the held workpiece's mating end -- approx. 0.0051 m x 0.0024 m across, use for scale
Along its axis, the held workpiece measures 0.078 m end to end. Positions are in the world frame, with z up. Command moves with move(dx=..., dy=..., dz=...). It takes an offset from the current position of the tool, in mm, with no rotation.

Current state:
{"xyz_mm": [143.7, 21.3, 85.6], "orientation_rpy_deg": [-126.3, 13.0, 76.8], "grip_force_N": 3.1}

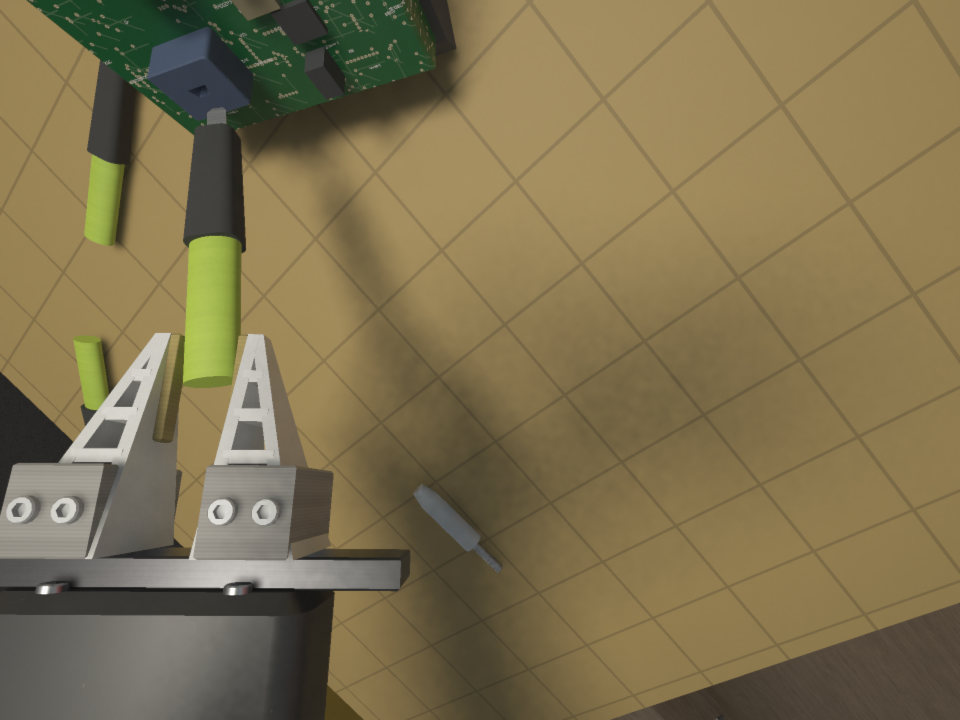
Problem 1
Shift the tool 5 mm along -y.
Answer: move(dx=0.0, dy=-5.0, dz=0.0)
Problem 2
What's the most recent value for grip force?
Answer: 3.1 N
